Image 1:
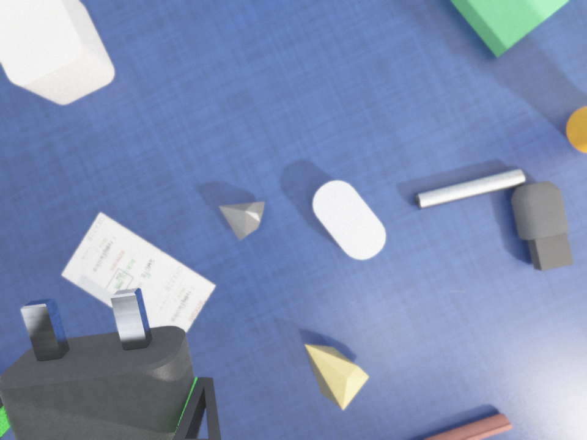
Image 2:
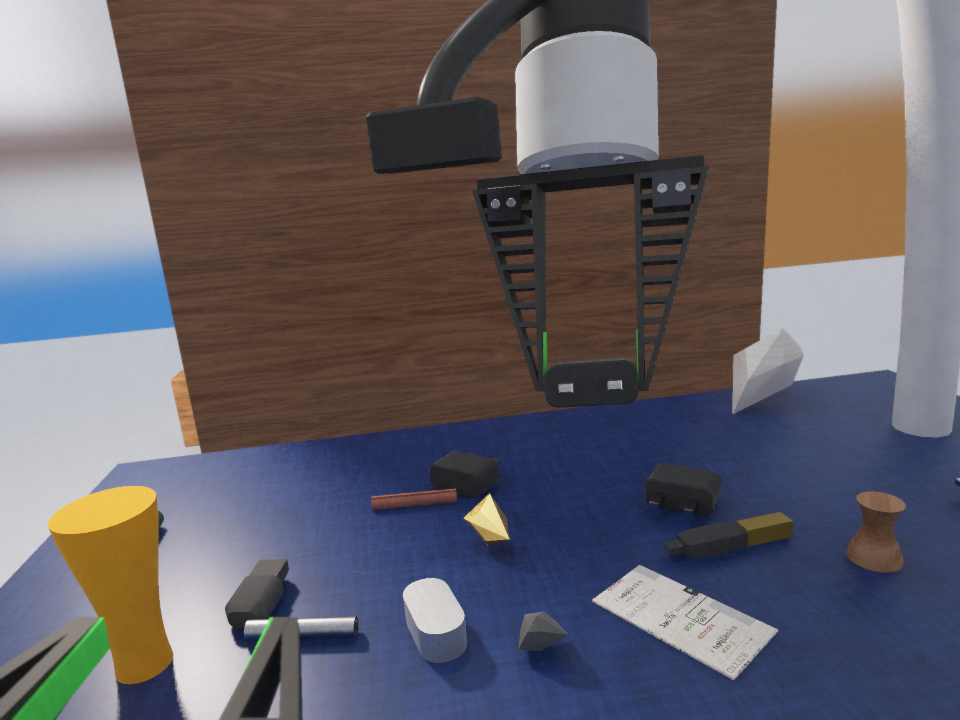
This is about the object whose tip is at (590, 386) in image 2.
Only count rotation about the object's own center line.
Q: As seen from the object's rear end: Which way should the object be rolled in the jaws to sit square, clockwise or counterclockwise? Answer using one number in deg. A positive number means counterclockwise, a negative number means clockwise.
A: 3
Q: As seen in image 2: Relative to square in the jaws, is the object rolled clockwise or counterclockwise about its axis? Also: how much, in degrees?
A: 3° counterclockwise
